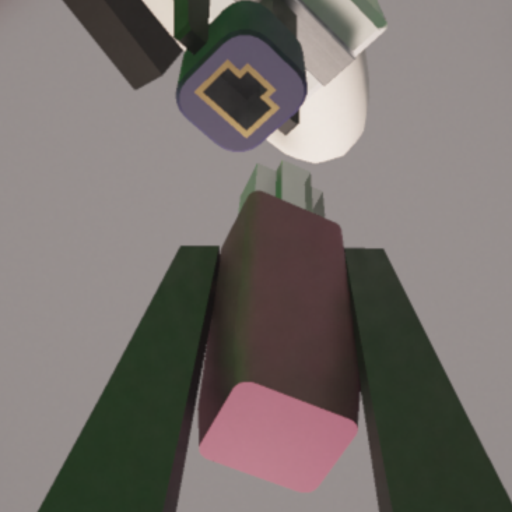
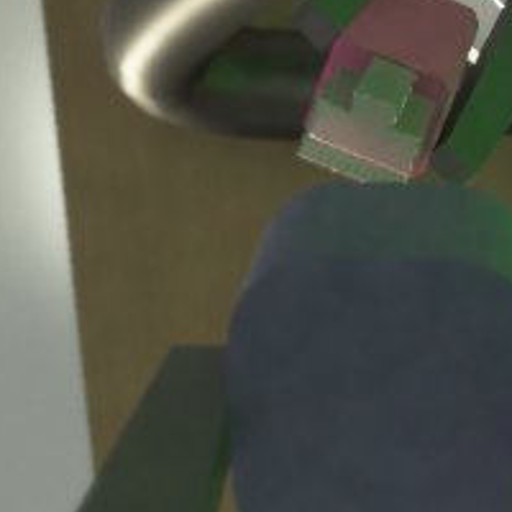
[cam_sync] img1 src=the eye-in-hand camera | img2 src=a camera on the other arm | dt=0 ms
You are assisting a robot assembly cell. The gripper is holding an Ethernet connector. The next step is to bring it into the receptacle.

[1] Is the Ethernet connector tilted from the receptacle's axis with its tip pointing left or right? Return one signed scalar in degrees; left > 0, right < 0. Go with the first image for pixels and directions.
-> -2.1
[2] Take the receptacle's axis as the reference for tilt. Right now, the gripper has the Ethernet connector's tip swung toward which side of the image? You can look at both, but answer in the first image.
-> Right
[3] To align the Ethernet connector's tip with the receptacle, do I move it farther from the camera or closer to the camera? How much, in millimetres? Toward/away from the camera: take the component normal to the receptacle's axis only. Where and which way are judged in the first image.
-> 0.4 mm farther
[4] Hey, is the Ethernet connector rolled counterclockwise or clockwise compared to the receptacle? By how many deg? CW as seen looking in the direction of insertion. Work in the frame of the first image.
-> 20.1° counterclockwise
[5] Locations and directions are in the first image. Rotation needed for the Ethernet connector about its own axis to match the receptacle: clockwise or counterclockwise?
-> clockwise
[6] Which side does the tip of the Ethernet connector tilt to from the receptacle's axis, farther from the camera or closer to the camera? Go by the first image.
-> farther
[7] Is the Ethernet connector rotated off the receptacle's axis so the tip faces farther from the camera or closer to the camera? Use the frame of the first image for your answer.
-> farther
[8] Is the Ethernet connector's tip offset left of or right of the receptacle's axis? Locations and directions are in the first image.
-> right
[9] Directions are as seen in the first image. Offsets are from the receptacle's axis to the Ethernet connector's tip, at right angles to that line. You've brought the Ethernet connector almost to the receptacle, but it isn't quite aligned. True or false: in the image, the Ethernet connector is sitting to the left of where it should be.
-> False
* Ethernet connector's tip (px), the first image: [281, 193]
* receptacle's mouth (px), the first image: [237, 99]
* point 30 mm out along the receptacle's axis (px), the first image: [234, 175]
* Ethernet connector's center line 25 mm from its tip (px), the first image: [280, 276]
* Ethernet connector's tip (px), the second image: [359, 148]
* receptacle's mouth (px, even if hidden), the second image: [394, 337]
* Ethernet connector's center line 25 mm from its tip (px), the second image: [390, 86]
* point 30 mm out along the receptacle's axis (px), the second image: [406, 223]
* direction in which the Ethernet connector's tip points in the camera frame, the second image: [-0.16, 0.44, -0.88]
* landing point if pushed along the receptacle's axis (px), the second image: [329, 267]
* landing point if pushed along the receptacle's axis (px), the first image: [276, 97]
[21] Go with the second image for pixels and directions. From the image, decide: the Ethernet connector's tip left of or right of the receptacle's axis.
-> left
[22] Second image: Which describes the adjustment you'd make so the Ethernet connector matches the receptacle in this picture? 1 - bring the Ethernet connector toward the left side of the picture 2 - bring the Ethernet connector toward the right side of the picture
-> 2
